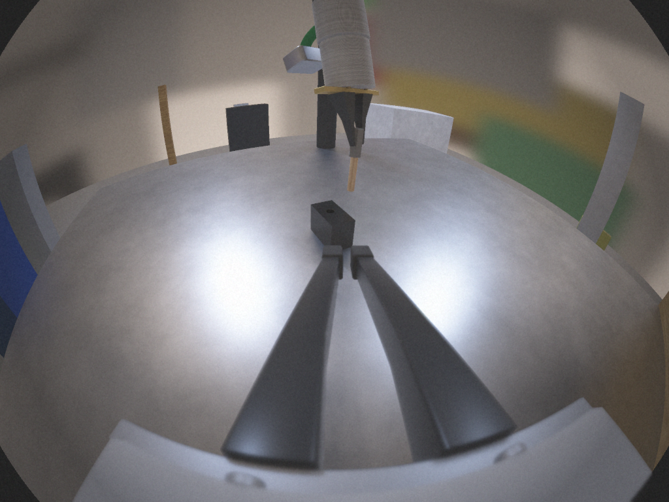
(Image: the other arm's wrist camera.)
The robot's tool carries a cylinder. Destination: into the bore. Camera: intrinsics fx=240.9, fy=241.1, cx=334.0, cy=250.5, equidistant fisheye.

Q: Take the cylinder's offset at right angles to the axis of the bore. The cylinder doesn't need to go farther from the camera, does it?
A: No, it doesn't.
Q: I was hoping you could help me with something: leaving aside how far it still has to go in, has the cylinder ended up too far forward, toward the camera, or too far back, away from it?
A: back
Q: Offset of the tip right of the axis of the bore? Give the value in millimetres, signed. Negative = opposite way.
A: 23
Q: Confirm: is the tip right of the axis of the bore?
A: yes
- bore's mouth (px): (330, 210)
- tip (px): (350, 190)
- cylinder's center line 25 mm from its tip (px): (352, 171)
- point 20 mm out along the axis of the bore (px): (331, 195)
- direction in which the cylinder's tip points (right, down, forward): [-0.08, 0.80, 0.60]
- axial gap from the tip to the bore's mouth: 14 mm
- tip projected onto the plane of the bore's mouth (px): (349, 200)
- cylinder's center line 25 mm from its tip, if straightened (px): (352, 171)
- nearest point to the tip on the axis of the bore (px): (330, 200)
